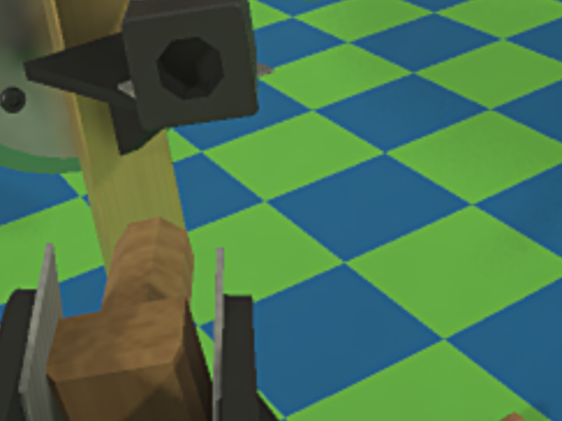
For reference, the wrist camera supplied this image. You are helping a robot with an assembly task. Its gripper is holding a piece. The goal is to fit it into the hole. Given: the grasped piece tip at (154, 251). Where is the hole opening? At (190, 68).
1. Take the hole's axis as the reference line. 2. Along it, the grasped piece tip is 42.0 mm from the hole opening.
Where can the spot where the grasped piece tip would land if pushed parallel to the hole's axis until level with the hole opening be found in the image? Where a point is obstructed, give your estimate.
(177, 101)
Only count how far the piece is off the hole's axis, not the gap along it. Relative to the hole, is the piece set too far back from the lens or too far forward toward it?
Too far back from the lens, 5.0 mm.
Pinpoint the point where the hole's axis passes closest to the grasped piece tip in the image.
(171, 210)
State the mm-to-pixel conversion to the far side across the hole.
6.9
